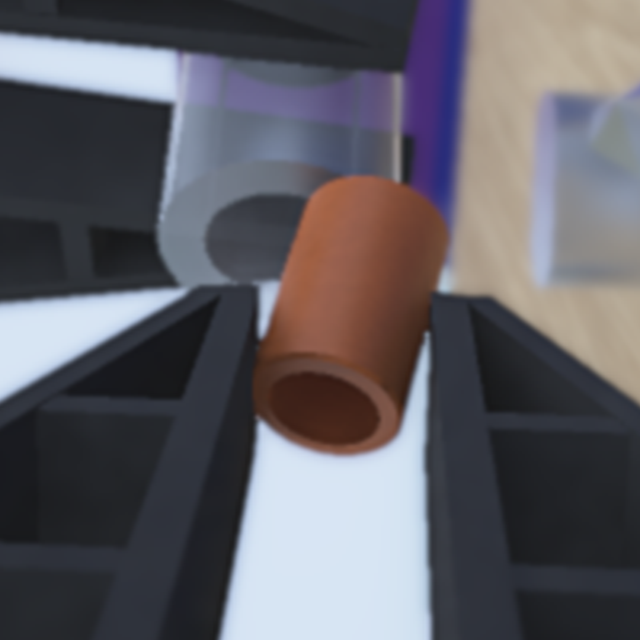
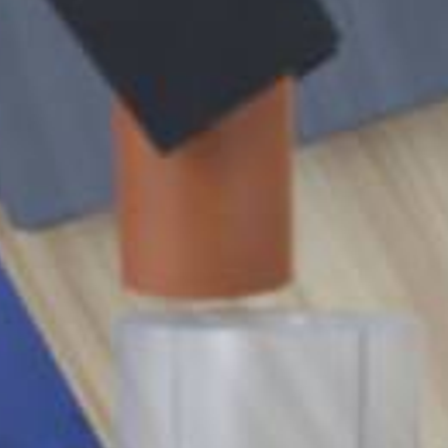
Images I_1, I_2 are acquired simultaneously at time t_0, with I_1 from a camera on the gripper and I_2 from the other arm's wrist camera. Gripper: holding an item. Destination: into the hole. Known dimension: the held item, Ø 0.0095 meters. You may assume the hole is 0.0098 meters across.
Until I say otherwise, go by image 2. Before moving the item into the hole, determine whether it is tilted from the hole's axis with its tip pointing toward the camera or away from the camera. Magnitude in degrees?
away, 11 deg

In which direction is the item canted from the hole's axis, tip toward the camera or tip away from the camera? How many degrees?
away, 11 deg

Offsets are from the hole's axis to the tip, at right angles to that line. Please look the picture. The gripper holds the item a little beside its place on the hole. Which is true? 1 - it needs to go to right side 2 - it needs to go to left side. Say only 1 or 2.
1

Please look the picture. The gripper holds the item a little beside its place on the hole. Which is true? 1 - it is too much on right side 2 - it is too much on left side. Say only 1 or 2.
2

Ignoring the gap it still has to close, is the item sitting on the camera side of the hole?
No
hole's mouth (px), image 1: x=278, y=244
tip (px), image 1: x=377, y=230
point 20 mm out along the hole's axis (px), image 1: x=259, y=499
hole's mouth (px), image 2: x=270, y=319
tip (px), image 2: x=207, y=278
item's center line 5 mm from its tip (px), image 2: x=205, y=187
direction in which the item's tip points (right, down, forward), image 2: [0.01, 0.94, 0.33]
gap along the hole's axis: 2 mm
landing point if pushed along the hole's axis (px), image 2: x=207, y=309
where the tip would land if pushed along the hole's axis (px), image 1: x=377, y=210
